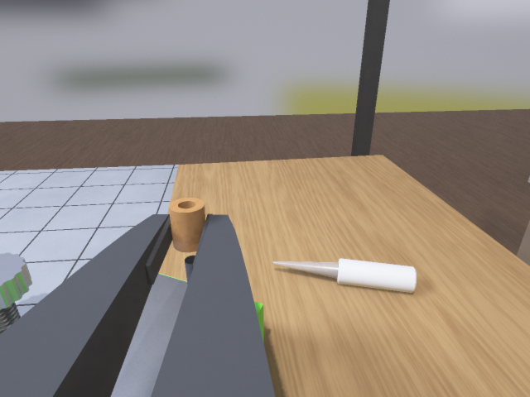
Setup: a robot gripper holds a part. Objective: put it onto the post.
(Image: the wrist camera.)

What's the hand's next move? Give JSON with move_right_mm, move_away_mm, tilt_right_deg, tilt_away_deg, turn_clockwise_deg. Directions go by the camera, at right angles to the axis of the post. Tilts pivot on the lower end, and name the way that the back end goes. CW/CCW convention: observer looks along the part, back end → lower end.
{"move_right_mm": 0.0, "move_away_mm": 0.0, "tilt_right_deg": -1, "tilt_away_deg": -1, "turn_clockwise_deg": 0}

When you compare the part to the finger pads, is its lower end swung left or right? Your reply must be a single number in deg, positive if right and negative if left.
0.0

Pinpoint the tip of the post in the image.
(192, 259)

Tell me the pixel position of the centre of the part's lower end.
(190, 243)

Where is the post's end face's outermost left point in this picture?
(184, 260)

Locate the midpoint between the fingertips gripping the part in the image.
(192, 221)

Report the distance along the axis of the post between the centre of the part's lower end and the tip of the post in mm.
8.4 mm

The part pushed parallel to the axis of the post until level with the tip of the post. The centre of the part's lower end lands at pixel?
(192, 259)

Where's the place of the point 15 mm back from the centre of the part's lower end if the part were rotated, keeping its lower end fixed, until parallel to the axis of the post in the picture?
(186, 213)
